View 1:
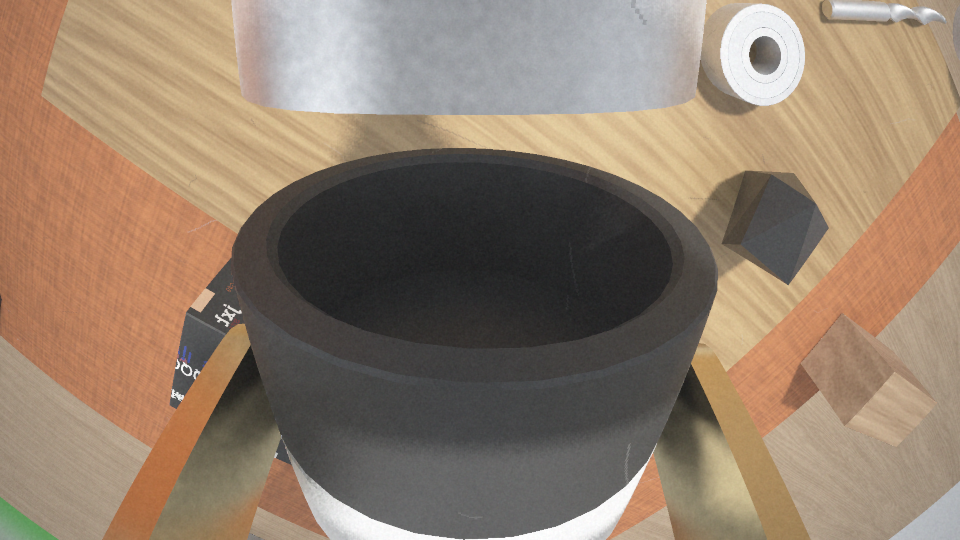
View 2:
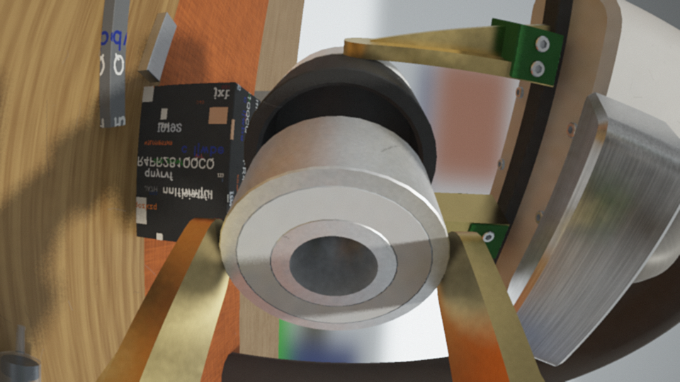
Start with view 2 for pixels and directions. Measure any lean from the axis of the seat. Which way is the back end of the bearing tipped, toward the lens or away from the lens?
Away from the lens
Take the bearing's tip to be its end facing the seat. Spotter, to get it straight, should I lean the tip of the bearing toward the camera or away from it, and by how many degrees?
Away from the camera, 2°
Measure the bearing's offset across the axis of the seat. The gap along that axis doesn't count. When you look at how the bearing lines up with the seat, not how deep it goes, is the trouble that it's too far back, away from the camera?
Yes
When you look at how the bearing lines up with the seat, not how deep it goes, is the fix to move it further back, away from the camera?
No
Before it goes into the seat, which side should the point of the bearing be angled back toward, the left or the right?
It should be angled back toward the right.
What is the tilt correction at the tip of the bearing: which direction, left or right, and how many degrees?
Right, 2°
